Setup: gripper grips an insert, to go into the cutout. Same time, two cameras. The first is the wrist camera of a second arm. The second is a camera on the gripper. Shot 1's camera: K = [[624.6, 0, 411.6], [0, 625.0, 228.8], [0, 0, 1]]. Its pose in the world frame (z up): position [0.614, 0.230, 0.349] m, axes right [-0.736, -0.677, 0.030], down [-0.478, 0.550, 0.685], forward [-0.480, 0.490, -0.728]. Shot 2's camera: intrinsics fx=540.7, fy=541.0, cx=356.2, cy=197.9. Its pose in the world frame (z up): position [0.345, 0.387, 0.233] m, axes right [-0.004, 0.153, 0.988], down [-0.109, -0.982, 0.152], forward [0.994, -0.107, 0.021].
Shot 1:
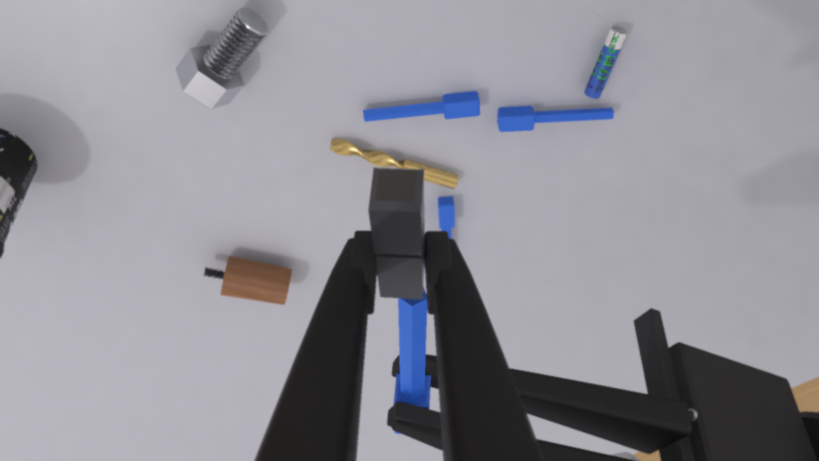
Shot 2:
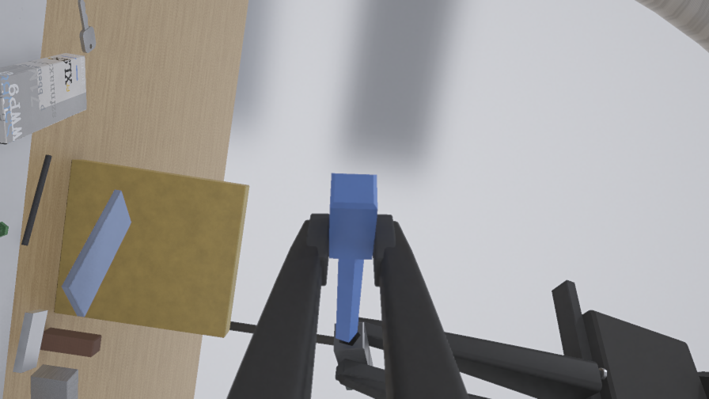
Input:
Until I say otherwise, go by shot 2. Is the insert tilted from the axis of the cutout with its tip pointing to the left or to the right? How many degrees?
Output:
Left, 9°

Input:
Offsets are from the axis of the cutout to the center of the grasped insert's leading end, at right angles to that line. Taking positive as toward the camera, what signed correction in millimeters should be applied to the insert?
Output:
-2.3 mm

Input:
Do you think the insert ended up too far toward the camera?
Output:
Yes

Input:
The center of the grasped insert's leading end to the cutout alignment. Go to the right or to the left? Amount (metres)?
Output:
Right, 0.0008 m

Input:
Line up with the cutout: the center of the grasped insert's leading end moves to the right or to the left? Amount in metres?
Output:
Right, 0.0008 m
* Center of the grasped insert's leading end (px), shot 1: (413, 293)
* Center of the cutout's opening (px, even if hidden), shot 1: (403, 279)
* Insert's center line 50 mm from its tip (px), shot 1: (412, 386)
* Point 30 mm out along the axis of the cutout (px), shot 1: (406, 329)
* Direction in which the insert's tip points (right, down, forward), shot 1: [0.00, -0.68, -0.74]
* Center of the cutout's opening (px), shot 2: (348, 335)
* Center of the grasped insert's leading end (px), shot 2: (345, 331)
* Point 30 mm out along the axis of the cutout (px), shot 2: (337, 292)
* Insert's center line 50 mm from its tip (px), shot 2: (350, 246)
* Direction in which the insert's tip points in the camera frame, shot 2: [-0.04, 0.66, 0.75]
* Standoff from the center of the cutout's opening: 0.0077 m
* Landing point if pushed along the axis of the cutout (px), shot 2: (348, 341)
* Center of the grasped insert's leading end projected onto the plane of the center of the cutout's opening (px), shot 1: (412, 279)
